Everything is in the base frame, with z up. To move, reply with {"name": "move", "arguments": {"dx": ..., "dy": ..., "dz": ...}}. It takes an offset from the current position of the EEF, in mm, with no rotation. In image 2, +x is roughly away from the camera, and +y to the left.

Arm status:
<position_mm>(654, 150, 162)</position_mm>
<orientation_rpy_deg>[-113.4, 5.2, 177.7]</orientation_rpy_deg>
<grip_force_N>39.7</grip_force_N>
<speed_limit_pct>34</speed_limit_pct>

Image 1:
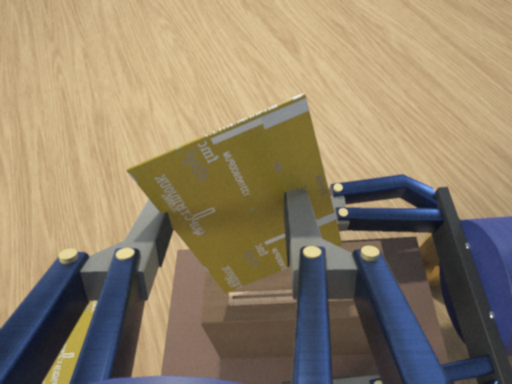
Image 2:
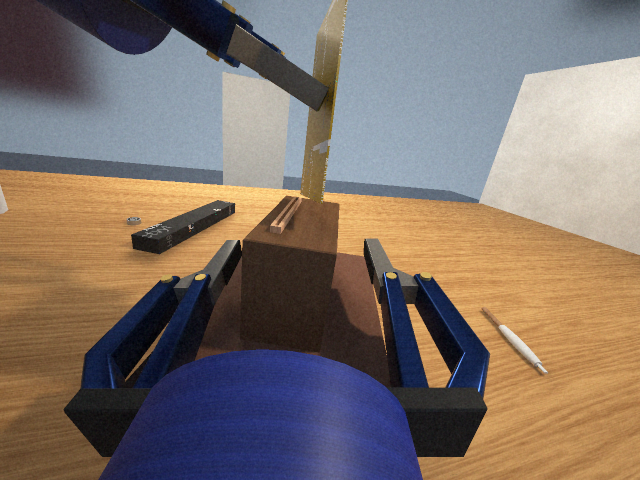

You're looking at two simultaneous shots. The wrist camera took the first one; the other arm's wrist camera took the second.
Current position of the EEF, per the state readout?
(654, 150, 162)
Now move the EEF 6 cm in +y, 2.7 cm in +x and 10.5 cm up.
{"name": "move", "arguments": {"dx": 27, "dy": 60, "dz": 105}}
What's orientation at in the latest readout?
[-113.4, 5.2, 177.7]
